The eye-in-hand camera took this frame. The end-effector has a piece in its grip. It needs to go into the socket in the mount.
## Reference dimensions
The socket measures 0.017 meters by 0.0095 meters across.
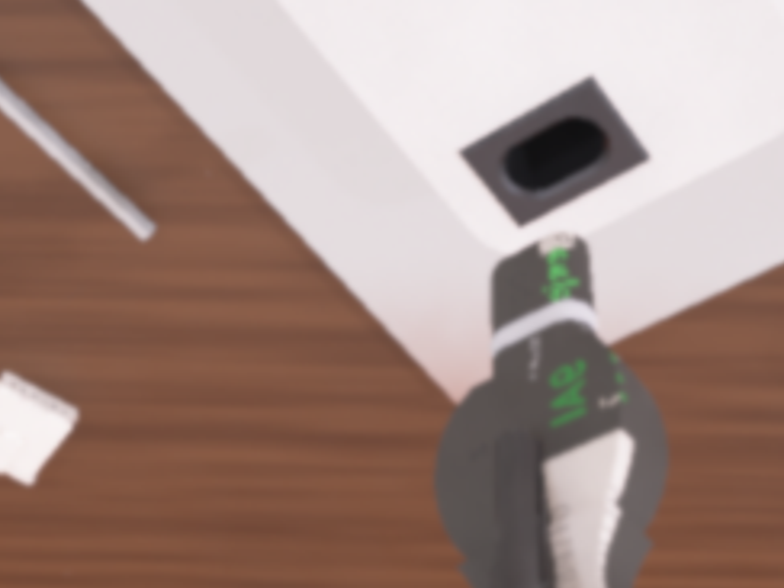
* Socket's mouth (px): (554, 158)

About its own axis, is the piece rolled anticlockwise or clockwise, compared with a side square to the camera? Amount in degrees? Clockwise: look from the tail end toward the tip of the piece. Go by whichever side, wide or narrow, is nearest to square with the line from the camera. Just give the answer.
32° anticlockwise

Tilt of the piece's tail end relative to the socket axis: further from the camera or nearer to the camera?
Further
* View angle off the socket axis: 32°

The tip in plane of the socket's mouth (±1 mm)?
No
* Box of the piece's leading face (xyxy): [492, 231, 587, 290]
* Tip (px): (539, 261)

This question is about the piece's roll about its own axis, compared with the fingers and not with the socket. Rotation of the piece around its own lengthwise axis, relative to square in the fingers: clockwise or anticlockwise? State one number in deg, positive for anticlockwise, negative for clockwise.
0

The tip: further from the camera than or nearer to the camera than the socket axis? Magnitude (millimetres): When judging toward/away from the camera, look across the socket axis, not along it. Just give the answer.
1.8 mm nearer
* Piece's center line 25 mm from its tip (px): (546, 398)
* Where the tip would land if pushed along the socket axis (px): (547, 148)
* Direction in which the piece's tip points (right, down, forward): [-0.01, -0.72, 0.70]
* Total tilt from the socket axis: 8°
